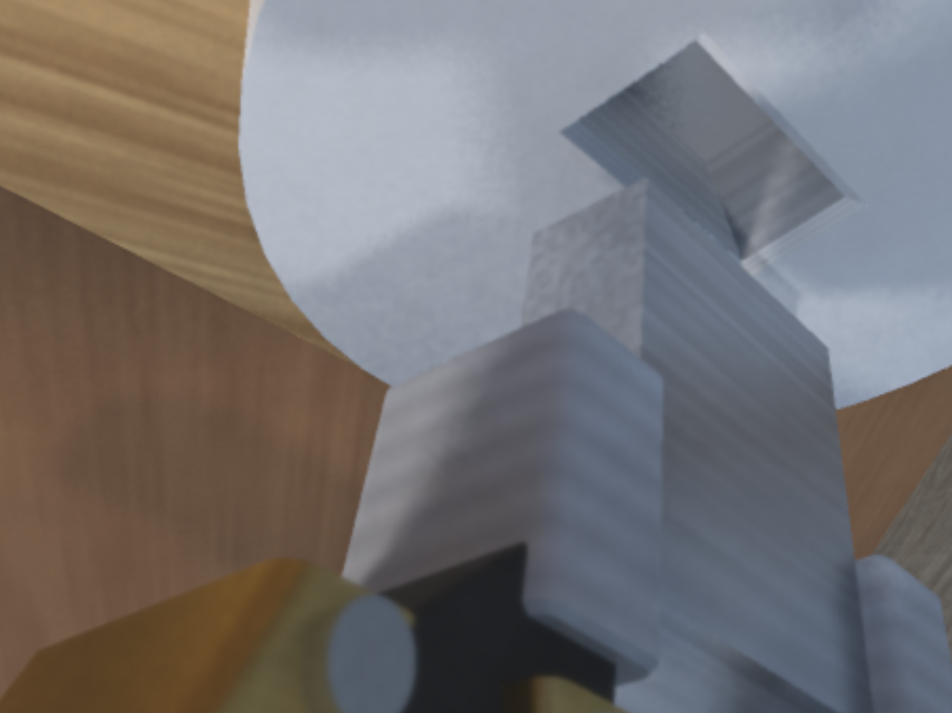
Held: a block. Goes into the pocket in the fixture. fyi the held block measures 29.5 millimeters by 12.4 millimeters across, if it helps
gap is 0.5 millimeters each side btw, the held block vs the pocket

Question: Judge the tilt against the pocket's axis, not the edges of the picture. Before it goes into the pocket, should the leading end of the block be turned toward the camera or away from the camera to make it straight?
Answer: toward
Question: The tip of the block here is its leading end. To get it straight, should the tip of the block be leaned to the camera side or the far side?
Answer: Lean it 4° to the camera side.
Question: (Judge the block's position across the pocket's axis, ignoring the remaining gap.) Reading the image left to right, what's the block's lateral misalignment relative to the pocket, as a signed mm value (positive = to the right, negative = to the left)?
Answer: -7.2 mm
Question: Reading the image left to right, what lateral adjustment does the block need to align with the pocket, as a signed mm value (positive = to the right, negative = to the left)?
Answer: +7.2 mm
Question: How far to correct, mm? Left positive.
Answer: -7.2 mm
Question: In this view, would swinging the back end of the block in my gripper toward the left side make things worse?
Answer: Yes
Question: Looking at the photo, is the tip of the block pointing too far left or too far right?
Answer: It's pointing too far right.
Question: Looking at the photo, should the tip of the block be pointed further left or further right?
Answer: It should be pointed further left.
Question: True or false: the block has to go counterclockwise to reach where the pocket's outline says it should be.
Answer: False.
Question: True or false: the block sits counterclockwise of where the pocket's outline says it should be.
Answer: True.
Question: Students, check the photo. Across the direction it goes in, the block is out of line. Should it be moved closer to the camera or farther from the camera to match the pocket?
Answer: Closer
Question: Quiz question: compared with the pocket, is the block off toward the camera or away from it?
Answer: Away from it
